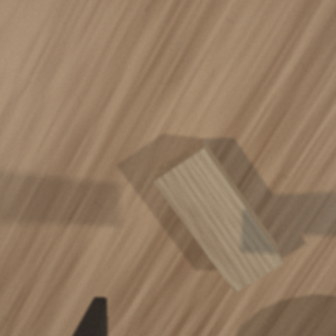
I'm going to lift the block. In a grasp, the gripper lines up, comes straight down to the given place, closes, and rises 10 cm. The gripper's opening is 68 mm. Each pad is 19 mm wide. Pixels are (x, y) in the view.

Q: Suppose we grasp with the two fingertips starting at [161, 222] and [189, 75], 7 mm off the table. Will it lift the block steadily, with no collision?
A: No
